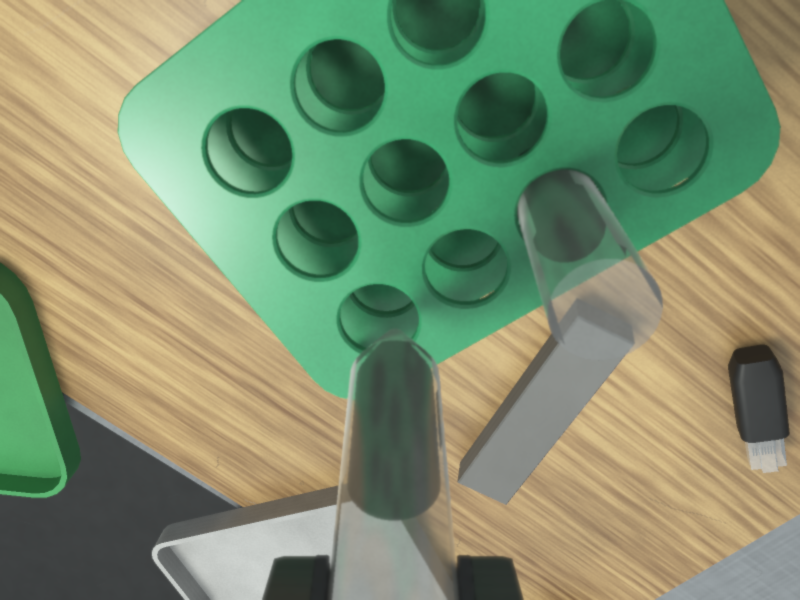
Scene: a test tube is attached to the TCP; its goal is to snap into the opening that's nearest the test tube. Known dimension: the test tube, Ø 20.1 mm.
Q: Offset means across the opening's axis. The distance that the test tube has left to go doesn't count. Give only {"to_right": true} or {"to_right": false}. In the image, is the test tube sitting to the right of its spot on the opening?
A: {"to_right": true}
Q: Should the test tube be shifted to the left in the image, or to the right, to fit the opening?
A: It should be shifted to the left.
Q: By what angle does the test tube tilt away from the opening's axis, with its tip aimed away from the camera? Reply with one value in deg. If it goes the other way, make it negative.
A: -2
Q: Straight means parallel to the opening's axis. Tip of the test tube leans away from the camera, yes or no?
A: No
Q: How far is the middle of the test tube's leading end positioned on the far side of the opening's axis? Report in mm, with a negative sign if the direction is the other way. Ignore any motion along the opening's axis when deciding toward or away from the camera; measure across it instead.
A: -2
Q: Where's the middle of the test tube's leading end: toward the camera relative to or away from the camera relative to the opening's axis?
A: Toward
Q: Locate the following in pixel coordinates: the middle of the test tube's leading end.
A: [395, 337]
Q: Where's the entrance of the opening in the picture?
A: [379, 321]
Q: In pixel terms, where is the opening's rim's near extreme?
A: [383, 285]
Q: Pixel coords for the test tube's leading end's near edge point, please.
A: [396, 328]
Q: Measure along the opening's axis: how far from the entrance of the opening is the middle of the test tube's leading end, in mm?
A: 11 mm
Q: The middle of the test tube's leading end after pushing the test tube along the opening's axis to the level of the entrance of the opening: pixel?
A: [397, 317]
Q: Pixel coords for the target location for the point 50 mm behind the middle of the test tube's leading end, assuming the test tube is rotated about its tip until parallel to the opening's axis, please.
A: [382, 466]
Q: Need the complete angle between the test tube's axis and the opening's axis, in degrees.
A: 3°
